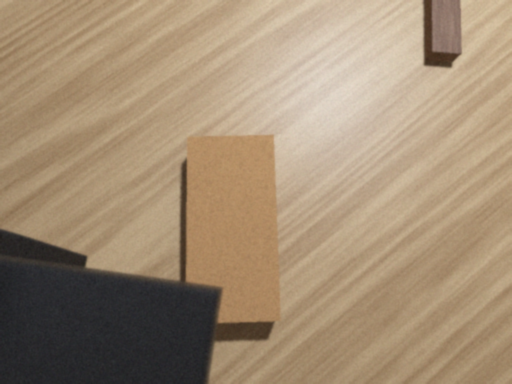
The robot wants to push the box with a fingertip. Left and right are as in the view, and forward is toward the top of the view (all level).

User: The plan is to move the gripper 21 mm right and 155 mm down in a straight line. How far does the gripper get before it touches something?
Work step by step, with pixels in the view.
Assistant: Path of the gripper's tip: [75, 260] to [194, 256]
Height above the table: 154 mm to 0 mm
After 126 mm, a finger hits the box at [186, 254].
Answer: About 126 mm
